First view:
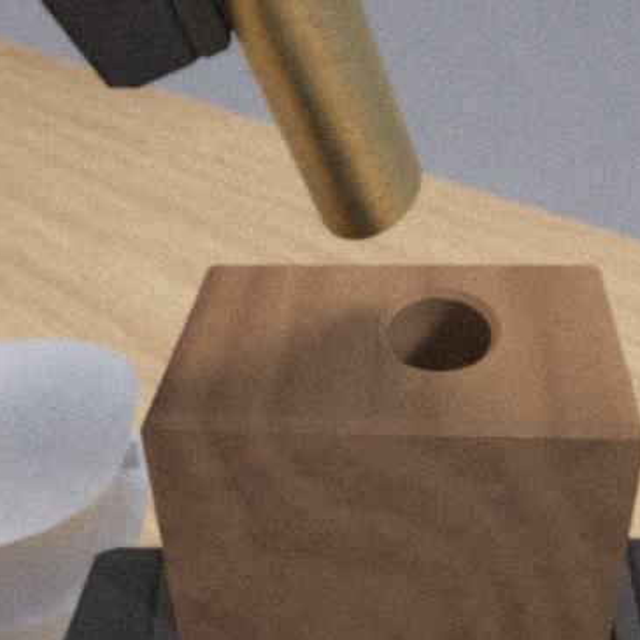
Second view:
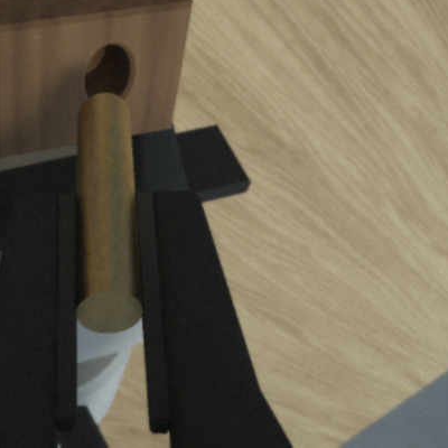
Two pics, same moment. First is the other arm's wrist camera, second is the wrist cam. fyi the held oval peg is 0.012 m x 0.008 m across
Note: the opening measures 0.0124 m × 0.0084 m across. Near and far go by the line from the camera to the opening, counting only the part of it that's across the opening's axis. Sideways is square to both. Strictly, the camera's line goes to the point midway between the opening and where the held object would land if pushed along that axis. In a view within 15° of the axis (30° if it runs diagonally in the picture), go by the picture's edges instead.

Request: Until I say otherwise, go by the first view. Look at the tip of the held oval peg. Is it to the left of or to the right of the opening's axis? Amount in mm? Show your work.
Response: Leading end at (369, 188), opening at (439, 326)
Gap along the axis ≈ 11.3 mm
Pushed straight in, it lands at (372, 325)
Its miss has a component of 67.1 px to the left
Scale that way ≈ 12.56 px/mm
Offset = 67.1 / 12.56 = 5.3 mm
So: left, 5.3 mm
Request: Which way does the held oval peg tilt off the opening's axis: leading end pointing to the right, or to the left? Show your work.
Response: Leading end at (369, 188)
10 mm back along its center line: (318, 65)
If it were straight, that would be at (367, 43)
The difference has a component of 47.3 px to the left
At about 14.98 px/mm, that's 47.3 / 14.98 = 3.2 mm
Its back end leans asin(3.2 / 10) = 19° that way, so its leading end points to the right
So: right
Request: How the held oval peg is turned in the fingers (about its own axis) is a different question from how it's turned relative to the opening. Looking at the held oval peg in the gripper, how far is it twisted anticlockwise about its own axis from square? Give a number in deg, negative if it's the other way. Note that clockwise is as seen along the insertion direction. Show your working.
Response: Across its leading end, its midline runs from (319, 205) to (421, 170)
Square in the fingers, that would run from (319, 208) to (421, 168)
So it's rolled about 5° clockwise
So: -5
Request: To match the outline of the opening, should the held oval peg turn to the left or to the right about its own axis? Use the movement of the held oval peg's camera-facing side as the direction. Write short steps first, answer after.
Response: Across its leading end, its midline runs from (319, 205) to (421, 170)
Matched to the opening, that would run from (319, 204) to (421, 172)
So it's rolled about 2° to the right
So: left
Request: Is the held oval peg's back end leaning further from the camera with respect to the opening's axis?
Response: no
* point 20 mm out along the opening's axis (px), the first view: (446, 63)
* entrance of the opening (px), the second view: (108, 78)
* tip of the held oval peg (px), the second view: (103, 120)
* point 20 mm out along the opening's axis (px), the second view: (158, 148)
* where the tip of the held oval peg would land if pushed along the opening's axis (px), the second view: (79, 82)
